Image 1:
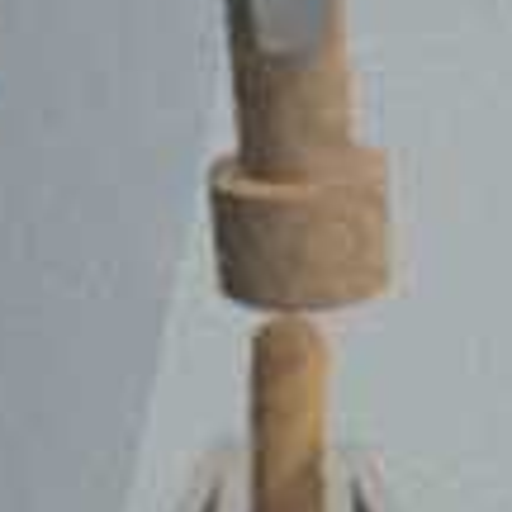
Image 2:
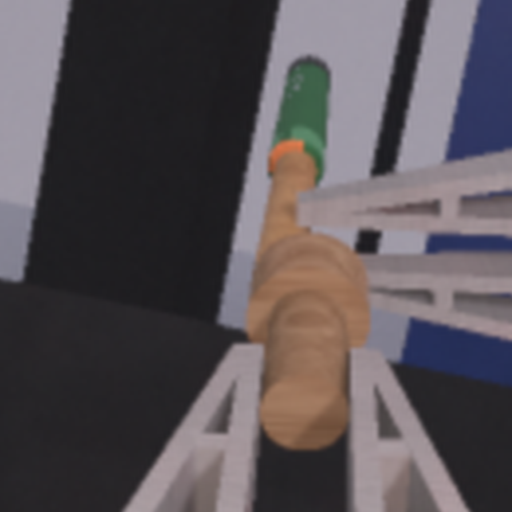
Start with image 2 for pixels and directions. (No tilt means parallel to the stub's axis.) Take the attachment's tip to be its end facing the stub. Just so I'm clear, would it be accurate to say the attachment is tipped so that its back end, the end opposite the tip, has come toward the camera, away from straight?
No

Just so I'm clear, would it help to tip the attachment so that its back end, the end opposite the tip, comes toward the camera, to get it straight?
Yes

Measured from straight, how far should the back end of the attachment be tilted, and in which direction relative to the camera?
5.6°, toward the camera

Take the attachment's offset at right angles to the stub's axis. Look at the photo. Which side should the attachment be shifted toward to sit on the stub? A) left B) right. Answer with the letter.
A

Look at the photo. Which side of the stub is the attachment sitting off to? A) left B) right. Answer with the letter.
B

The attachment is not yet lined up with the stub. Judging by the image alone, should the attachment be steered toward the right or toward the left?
Toward the left

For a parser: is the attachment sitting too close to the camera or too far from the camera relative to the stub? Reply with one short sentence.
It is too close to the camera.
